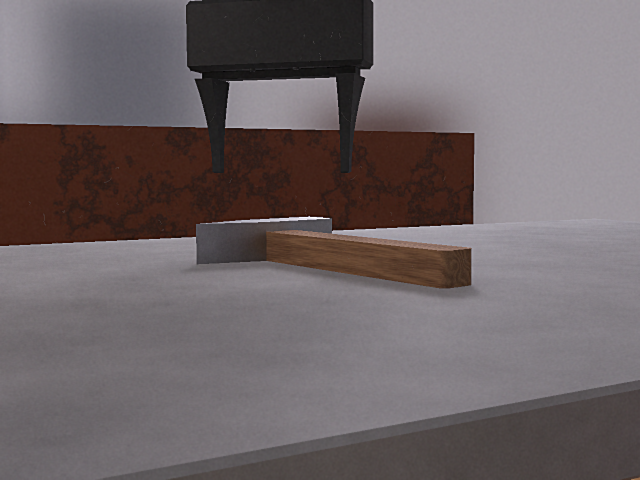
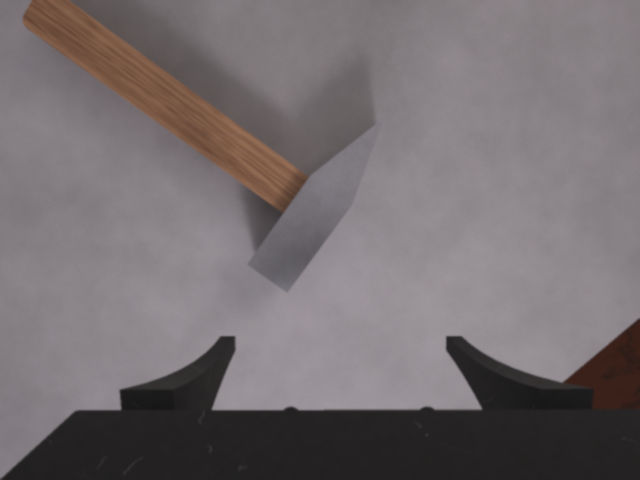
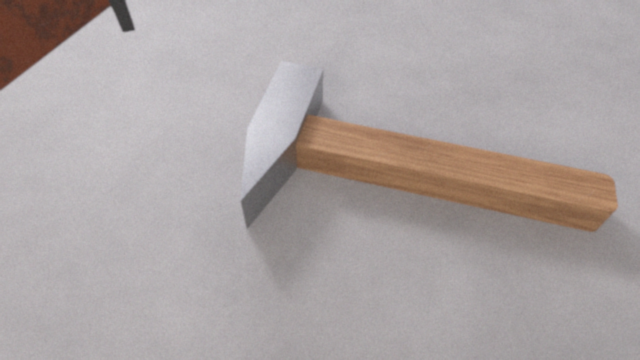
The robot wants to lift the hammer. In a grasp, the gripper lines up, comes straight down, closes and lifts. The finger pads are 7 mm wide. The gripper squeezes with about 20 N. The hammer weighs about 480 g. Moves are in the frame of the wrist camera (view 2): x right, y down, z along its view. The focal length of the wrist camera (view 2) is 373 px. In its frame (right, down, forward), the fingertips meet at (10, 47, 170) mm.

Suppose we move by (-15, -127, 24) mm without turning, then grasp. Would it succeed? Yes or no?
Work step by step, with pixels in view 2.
Open fingertips: (216, 85) and (400, 86)
Their height above the table: 17 mm
Way in: clear.
Between the pads: nothing. They close 8 mm to the side of it.
Answer: No

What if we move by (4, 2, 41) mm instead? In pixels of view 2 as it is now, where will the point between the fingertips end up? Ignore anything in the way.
(343, 325)

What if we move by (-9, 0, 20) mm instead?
(320, 331)
